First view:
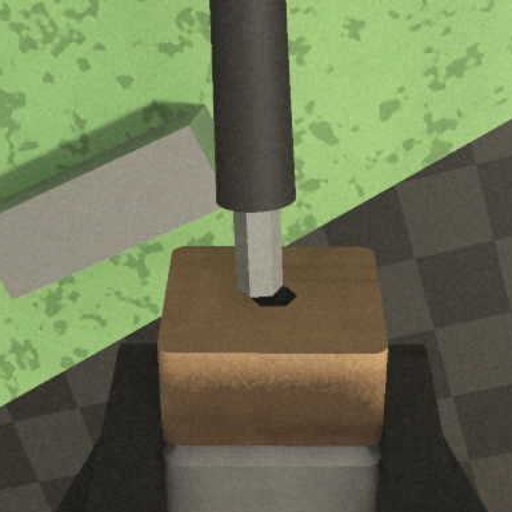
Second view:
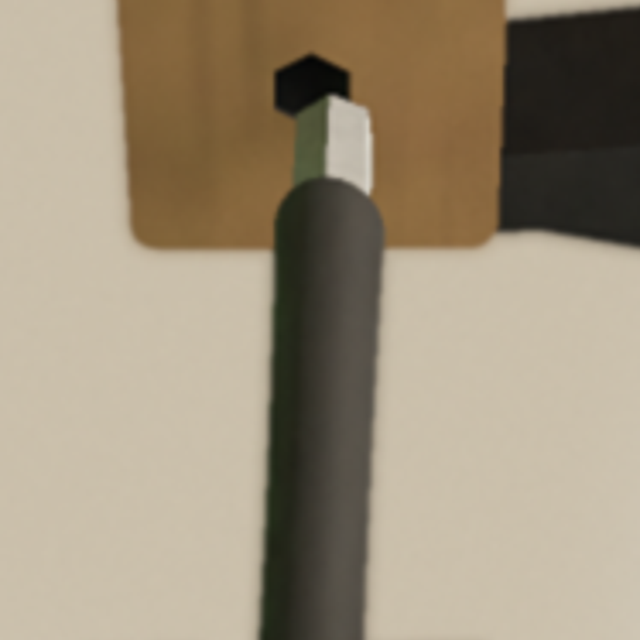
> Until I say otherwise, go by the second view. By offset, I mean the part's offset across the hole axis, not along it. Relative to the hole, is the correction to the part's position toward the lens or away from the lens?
Toward the lens

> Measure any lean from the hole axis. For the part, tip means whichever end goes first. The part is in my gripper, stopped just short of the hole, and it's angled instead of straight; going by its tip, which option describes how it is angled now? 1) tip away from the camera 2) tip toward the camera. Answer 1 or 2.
2

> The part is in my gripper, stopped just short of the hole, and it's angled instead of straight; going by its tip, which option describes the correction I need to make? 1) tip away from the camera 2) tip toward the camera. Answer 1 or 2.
1

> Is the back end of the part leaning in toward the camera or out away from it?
away

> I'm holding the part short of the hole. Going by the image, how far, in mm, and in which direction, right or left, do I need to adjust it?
1.0 mm, left

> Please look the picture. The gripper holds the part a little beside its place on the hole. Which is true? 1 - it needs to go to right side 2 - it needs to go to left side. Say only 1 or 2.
2

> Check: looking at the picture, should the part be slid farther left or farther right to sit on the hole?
Farther left

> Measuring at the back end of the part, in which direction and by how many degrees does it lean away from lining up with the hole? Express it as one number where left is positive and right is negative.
+2°

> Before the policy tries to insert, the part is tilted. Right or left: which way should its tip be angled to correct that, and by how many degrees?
Left, 2 degrees

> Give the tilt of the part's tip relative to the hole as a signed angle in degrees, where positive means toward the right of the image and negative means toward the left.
+2°

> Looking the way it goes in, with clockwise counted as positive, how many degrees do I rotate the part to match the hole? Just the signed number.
+6

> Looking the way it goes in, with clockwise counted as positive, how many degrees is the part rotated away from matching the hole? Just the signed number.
-6

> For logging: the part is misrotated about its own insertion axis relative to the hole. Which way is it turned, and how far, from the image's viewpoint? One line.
counterclockwise 6 degrees
